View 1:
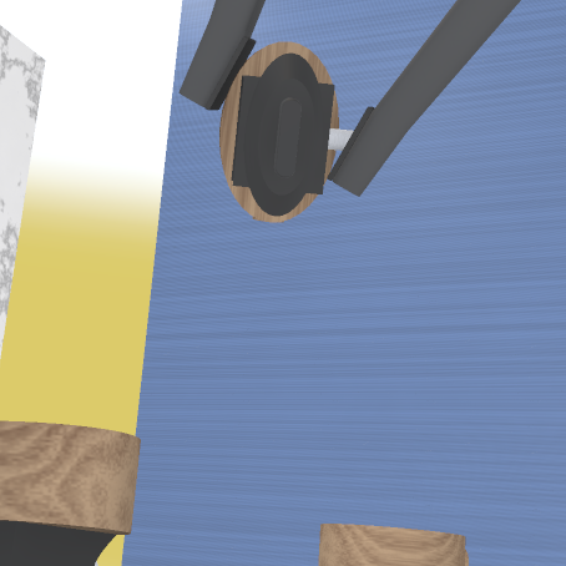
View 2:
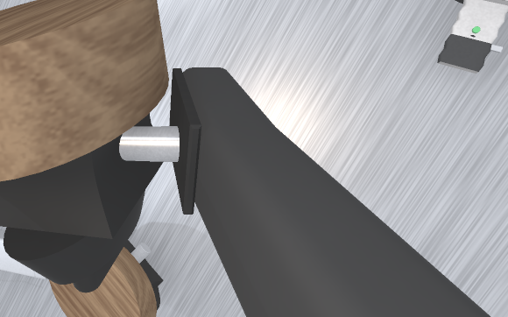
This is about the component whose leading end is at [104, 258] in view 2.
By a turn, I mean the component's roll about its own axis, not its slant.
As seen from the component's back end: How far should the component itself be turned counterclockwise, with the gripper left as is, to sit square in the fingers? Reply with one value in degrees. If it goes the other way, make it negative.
24
